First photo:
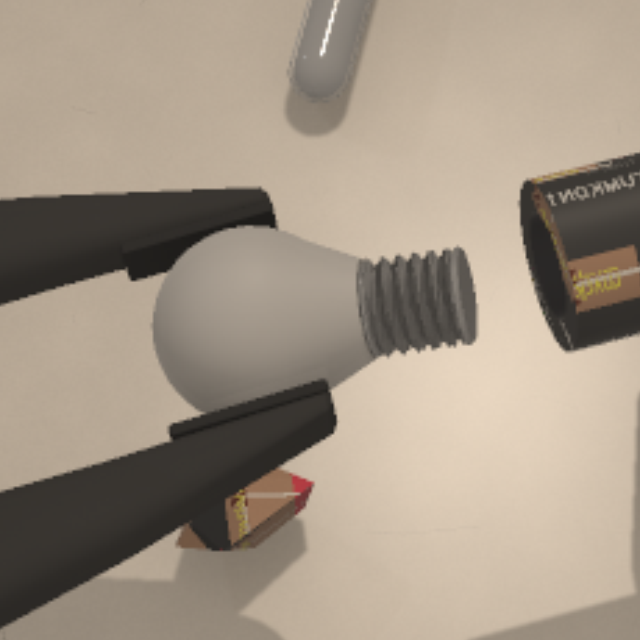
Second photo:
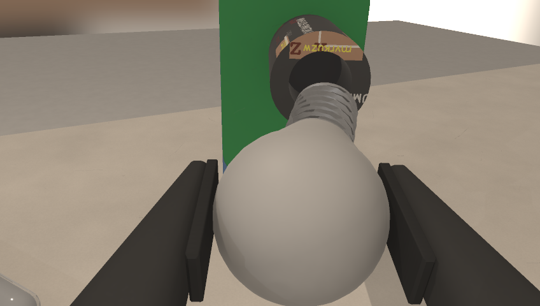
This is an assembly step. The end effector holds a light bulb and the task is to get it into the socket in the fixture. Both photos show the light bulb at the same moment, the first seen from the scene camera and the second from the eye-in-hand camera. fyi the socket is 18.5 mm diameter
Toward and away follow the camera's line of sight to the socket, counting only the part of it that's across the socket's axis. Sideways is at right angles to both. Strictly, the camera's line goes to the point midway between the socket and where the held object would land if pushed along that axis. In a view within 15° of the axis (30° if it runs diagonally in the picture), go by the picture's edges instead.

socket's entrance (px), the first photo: (547, 266)
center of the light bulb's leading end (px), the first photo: (468, 294)
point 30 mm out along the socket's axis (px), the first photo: (374, 309)
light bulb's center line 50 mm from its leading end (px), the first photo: (180, 335)
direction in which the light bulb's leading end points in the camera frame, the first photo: [0.97, -0.15, -0.17]
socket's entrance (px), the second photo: (320, 83)
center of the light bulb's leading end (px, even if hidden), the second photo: (325, 108)
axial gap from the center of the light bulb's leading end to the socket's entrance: 0.0137 m
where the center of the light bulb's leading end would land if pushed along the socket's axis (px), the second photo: (319, 93)
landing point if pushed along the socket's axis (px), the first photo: (546, 275)
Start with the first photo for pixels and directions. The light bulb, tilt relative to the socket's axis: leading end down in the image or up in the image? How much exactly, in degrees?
down, 6°
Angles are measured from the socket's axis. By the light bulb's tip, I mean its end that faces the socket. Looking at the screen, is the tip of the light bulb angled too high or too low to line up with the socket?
Too low
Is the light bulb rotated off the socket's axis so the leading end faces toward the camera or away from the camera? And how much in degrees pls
toward, 20°
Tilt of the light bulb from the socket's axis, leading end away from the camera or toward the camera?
toward
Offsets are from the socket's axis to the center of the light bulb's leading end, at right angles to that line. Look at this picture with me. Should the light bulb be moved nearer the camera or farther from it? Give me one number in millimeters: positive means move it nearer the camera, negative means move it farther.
+2.7 mm
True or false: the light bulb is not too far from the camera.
False
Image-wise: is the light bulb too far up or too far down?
Too far down
